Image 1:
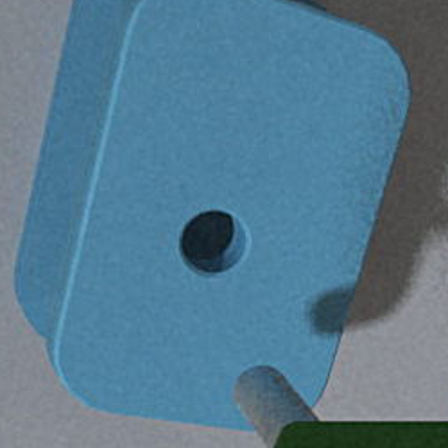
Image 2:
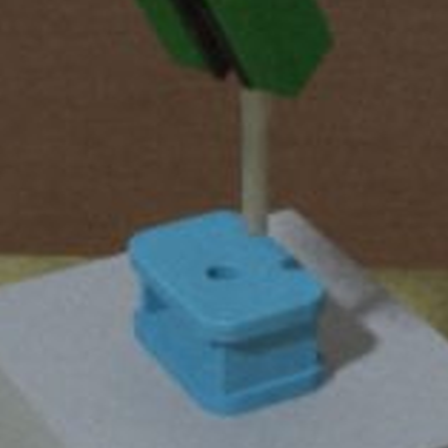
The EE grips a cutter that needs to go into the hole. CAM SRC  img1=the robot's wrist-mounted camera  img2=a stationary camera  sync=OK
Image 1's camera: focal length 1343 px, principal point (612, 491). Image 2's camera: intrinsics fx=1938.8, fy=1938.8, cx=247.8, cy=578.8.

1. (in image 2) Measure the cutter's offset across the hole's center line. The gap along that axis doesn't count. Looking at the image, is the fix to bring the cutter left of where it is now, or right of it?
The fix is to bring it left.
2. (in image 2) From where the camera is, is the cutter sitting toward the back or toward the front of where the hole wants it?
front
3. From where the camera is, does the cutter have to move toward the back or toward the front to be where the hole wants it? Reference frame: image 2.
back
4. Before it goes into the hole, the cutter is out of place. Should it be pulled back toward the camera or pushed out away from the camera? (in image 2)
Pushed out
